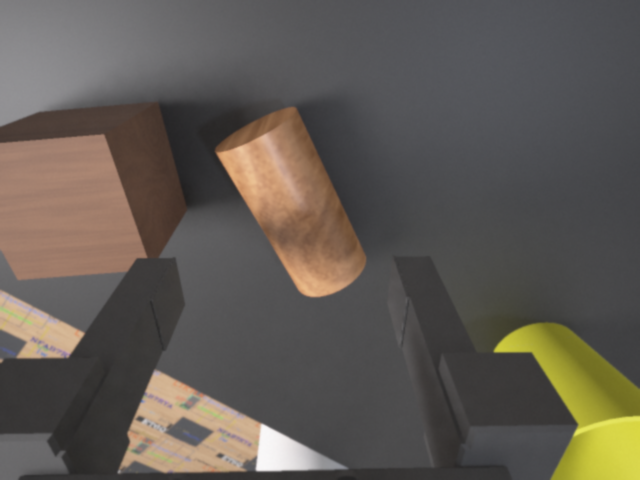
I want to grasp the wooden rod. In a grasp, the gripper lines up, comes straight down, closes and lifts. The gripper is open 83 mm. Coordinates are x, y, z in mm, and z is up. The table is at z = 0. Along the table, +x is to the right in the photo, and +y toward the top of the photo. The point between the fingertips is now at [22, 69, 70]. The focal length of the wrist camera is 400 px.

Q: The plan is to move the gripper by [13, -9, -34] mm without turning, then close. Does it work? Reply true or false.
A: false

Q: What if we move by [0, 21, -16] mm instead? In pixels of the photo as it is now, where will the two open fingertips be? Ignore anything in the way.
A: [182, 216] and [387, 215]

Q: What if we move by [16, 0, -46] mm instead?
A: [239, 226] and [405, 225]

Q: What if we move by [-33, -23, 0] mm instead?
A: [111, 327] and [307, 325]

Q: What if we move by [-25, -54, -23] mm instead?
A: [162, 341] and [325, 339]

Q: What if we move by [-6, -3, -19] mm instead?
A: [180, 260] and [368, 259]

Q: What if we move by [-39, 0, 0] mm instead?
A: [80, 282] and [291, 281]
